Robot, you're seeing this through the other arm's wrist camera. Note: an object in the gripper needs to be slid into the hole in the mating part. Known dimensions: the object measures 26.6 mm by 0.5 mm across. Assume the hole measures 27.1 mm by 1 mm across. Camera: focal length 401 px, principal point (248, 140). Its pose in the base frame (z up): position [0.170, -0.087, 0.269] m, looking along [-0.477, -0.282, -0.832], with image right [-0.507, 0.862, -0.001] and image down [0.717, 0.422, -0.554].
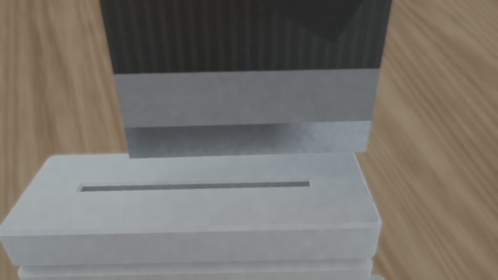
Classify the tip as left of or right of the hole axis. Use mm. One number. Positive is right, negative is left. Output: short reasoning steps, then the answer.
Tip at (248, 153), hole at (195, 184)
Gap along the axis ≈ 4.1 mm
Pushed straight in, it lands at (249, 181)
Its miss has a component of 54.6 px right
Scale that way ≈ 8.47 px/mm
Offset = 54.6 / 8.47 = 6.4 mm
Answer: +6.4

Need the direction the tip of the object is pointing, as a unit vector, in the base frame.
[0.36, 0.21, -0.91]

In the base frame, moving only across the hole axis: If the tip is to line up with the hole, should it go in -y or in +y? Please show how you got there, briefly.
Move right ≈ -6.4 mm, along [-0.59, 0.81, -0.02]
Move away from the camera ≈ 0.3 mm, along [-0.73, -0.55, -0.40]
y: -6.4 × 0.81 + 0.3 × -0.55 = -5.3 mm
Answer: -y

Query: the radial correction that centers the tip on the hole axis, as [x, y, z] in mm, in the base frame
[3.6, -5.4, 0.0]

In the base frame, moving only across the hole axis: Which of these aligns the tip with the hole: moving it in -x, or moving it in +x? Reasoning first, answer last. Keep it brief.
Move right ≈ -6.4 mm, along [-0.59, 0.81, -0.02]
Move away from the camera ≈ 0.3 mm, along [-0.73, -0.55, -0.40]
x: -6.4 × -0.59 + 0.3 × -0.73 = 3.6 mm
Answer: +x

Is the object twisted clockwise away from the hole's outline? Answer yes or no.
No

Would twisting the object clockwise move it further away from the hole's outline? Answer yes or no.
No

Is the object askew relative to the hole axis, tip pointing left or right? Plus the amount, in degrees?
left, 1°

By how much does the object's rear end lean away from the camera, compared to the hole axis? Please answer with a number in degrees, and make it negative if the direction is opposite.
+1
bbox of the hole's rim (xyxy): [80, 179, 309, 189]
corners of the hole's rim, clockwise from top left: (83, 184), (307, 179), (309, 184), (80, 189)
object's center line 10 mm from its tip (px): (248, 70)
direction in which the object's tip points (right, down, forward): [0.00, 0.85, 0.53]
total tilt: 1°
